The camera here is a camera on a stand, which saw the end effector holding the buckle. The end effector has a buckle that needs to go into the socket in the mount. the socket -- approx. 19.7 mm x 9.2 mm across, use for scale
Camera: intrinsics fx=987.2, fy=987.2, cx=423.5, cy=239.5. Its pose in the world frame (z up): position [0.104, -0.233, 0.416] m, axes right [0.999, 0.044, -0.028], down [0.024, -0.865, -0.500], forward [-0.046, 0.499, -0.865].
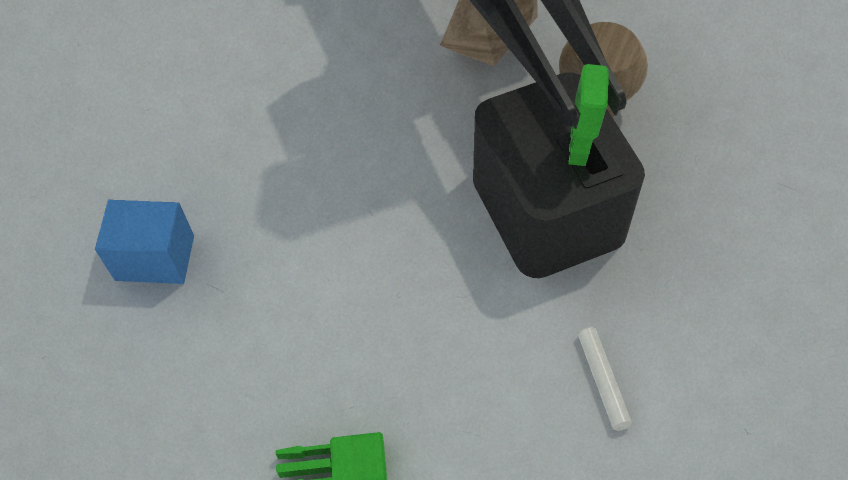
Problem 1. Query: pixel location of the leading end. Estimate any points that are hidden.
(577, 150)
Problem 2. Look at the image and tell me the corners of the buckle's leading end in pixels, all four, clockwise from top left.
(569, 134), (587, 136), (585, 166), (568, 164)
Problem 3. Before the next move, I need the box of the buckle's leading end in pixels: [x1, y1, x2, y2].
[568, 134, 587, 166]
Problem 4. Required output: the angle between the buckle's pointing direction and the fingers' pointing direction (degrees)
90°
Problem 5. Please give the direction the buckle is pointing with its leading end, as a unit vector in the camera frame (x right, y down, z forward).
[-0.02, 0.50, 0.87]
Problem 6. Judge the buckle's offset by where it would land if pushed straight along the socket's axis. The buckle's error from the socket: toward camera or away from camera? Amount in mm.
Away from camera, 1.1 mm.
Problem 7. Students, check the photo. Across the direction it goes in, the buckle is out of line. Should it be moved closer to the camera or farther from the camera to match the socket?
Closer
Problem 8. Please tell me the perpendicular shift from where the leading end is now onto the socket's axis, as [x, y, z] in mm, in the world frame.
[5.3, -2.2, 0.0]
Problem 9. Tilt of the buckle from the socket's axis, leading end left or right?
left
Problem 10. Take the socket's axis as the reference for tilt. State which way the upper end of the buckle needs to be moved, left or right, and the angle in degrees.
Left, 3 degrees
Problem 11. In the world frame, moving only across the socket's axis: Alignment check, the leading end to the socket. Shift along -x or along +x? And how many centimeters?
+x, 0.53 cm
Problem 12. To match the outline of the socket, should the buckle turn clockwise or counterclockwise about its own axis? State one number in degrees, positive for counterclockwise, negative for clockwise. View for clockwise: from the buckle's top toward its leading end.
29
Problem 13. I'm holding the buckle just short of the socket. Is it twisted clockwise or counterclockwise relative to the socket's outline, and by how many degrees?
Clockwise, 29 degrees.
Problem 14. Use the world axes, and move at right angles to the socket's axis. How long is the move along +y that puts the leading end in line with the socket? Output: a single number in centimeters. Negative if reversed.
-0.22
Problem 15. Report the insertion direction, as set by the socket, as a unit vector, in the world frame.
[0.00, 0.00, -1.00]
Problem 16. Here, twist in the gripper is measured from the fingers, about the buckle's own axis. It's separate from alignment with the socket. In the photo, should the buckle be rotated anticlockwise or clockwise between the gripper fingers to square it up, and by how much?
It should be rotated 29° anticlockwise between the fingers.
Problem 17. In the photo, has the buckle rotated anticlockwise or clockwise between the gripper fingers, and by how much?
It has rotated 29° clockwise between the fingers.
